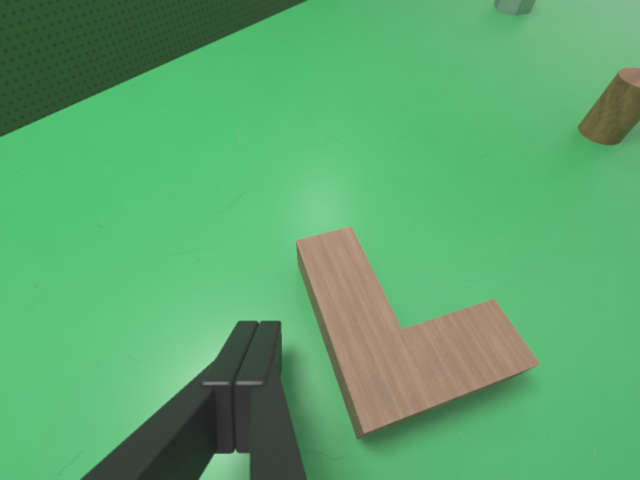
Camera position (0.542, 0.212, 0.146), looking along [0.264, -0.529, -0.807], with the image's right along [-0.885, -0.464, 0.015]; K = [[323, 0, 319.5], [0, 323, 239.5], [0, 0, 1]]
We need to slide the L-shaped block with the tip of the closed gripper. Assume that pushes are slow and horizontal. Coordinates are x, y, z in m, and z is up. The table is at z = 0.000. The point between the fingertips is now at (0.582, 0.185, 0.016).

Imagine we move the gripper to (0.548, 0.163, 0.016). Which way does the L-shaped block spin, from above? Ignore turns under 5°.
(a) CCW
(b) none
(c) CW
b

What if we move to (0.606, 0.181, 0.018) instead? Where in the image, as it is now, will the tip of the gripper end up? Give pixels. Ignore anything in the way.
(215, 308)

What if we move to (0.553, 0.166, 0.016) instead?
(344, 337)

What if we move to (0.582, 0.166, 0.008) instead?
(286, 312)

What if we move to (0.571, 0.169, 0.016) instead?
(303, 323)
